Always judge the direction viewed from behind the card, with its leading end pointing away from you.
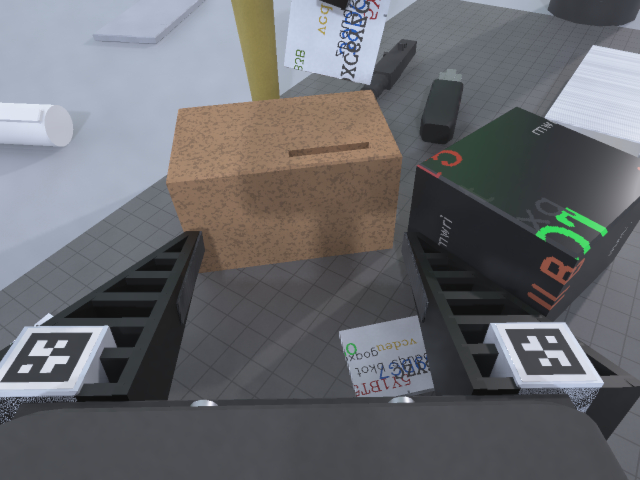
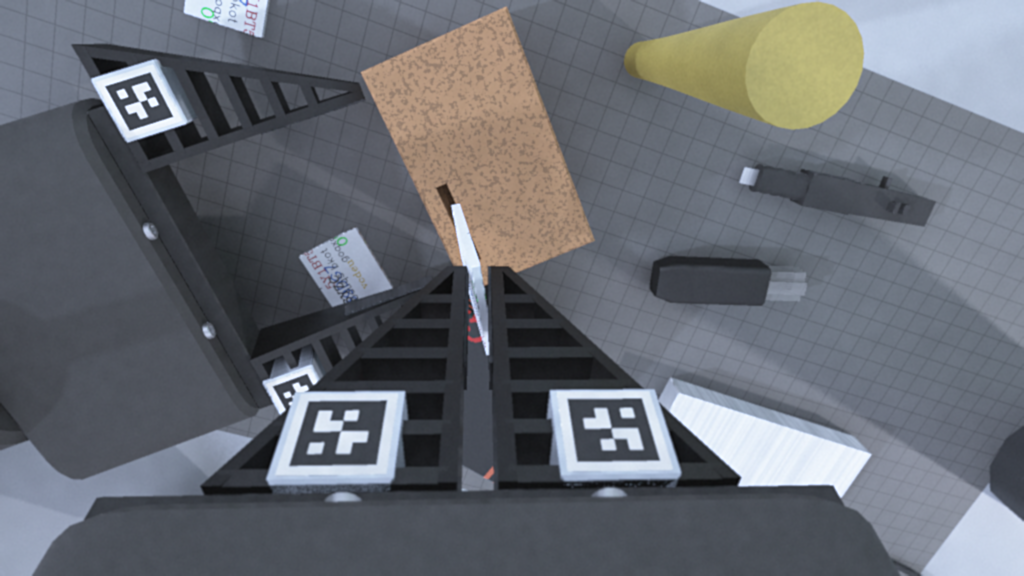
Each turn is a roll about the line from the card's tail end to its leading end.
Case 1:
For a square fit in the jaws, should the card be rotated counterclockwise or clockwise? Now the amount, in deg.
9° clockwise
